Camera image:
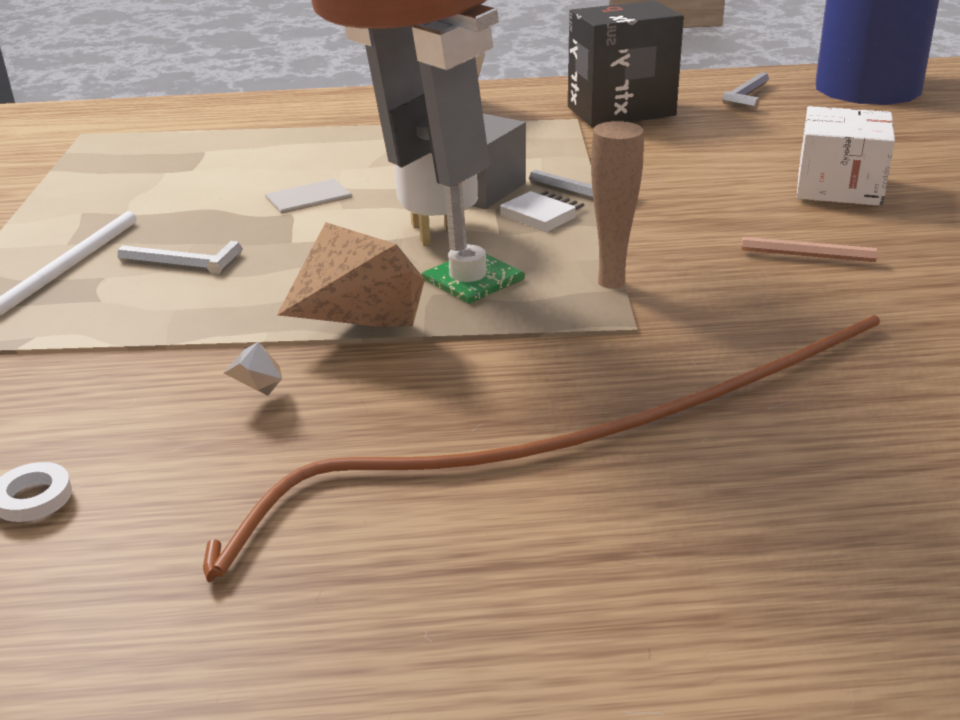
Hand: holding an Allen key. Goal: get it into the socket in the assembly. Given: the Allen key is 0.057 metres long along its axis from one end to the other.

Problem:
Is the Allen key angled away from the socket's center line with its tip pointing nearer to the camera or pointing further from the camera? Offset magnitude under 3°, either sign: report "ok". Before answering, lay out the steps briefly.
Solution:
If it were straight, the Allen key would be seen about 64° from end-on
It's seen about 77° from end-on
Its top leans 77 - 64 = 13° further from the camera, so its tip points nearer to the camera
Answer: Nearer
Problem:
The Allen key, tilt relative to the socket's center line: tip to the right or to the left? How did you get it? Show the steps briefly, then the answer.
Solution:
Tip at (458, 249)
20 mm back along its center line: (454, 206)
If it were straight, that would be at (456, 209)
The difference has a component of 1.9 px to the left
At about 2.21 px/mm, that's 1.9 / 2.21 = 0.9 mm
Its top leans asin(0.9 / 20) = 3° that way, so its tip points to the right
Answer: Right
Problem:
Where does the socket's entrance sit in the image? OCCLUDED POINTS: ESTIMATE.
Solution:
(467, 252)
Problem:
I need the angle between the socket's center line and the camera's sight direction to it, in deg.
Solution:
64
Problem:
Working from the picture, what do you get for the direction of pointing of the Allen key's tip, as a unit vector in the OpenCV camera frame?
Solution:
[0.07, 0.94, 0.33]
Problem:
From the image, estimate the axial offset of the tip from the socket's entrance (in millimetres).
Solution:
2.8
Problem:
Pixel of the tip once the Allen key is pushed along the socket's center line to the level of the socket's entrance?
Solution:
(458, 254)
